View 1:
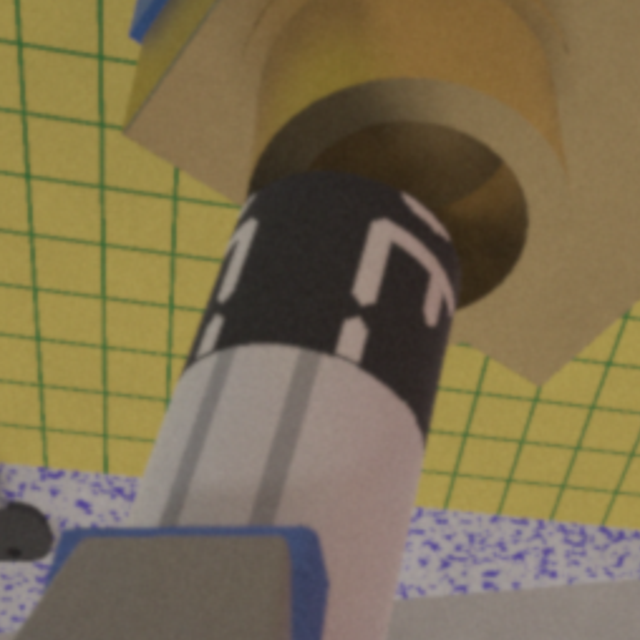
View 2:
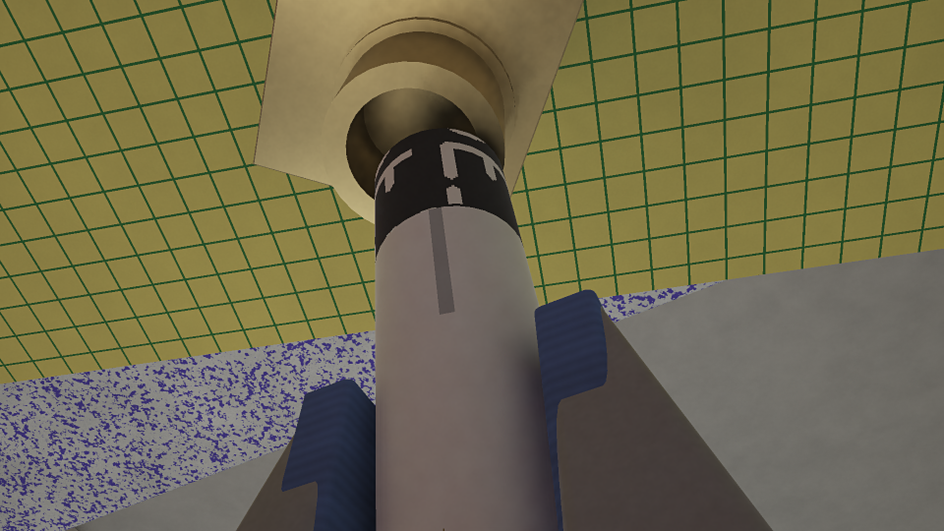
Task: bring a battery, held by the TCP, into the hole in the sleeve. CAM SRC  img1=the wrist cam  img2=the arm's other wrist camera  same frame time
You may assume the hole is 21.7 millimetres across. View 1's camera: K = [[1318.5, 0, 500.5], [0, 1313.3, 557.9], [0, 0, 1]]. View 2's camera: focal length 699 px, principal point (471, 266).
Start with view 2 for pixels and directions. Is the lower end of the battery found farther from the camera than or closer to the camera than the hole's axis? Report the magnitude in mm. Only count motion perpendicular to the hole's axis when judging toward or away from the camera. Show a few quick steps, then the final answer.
View 2: tip at (439, 184), hole at (412, 153)
View 1: tip at (347, 261), hole at (410, 226)
Let g be the gap along the axis, d the offset away from view 2's camera, and s the offset to the right in view 2
s ≈ 5.3 mm
In view 2 it looks 3.6 mm out along the axis: 0.4 g + 0.91 d - 0.05 s = 3.6
In view 1 it looks 3.2 mm out along the axis: 0.59 g - 0.46 d + 0.66 s = 3.2
Solving: g = 2.1 mm, d = 3.3 mm
=> farther, 3.3 mm

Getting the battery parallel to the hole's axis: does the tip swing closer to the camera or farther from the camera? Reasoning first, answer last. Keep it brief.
If it were straight, the battery would be seen about 26° from end-on
It's seen about 33° from end-on
Its tail end leans 33 - 26 = 7° farther from the camera, so its tip points closer to the camera
=> farther
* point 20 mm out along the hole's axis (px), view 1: (413, 374)
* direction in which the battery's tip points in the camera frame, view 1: [0.13, -0.81, 0.57]
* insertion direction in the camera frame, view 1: [-0.05, -0.77, 0.64]
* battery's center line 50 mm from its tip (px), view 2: (473, 438)
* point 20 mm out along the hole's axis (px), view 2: (397, 211)
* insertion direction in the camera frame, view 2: [0.03, -0.53, 0.85]
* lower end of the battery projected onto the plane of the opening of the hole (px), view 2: (440, 179)
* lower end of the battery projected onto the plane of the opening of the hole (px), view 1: (348, 248)

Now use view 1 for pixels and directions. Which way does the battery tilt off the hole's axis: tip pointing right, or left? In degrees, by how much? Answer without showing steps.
right, 10°

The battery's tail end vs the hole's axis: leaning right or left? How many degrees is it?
left, 10°

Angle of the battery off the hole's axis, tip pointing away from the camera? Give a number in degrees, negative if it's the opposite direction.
-5
